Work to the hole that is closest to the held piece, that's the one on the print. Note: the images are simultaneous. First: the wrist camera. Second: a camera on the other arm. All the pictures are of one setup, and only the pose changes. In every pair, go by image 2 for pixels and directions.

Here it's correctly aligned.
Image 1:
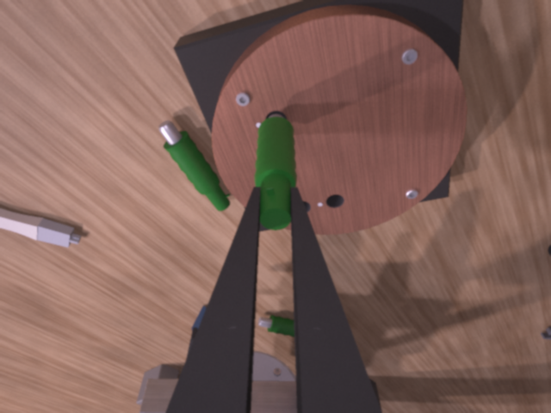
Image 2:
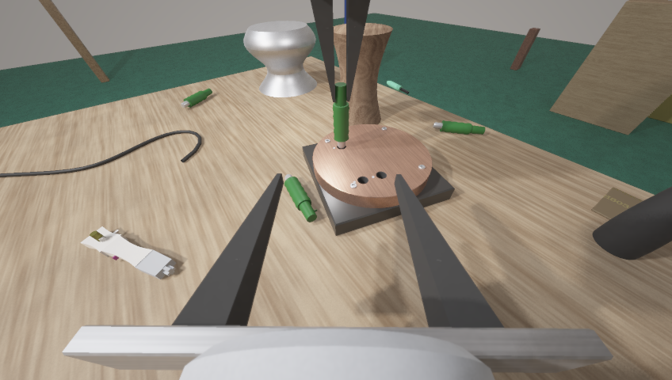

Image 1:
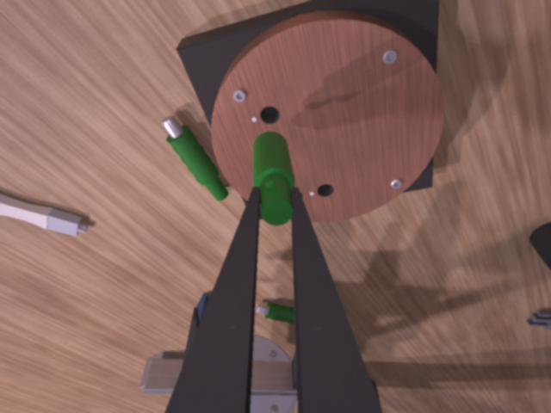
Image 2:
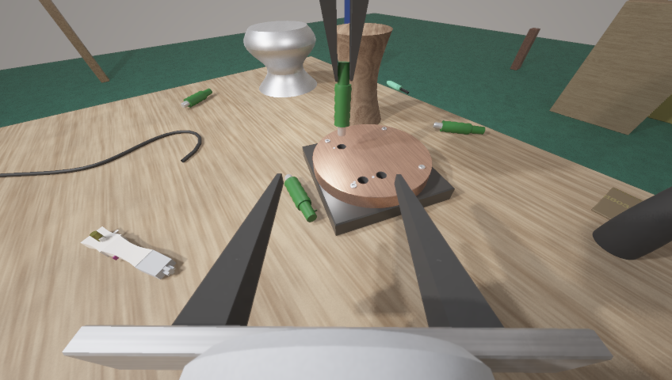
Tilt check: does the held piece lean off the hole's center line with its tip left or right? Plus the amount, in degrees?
2 degrees left

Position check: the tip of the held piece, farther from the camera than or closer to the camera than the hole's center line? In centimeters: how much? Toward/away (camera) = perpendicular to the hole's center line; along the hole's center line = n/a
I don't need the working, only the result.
0.32 cm closer
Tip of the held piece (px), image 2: (341,135)
